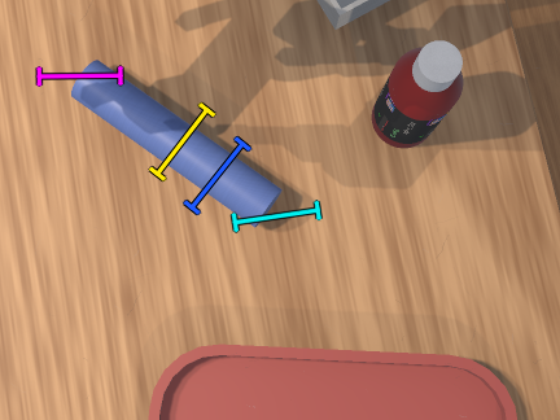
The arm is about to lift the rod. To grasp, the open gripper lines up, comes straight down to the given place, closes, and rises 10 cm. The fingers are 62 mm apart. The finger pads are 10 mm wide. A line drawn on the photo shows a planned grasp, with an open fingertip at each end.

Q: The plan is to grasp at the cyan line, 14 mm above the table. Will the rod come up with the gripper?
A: No.
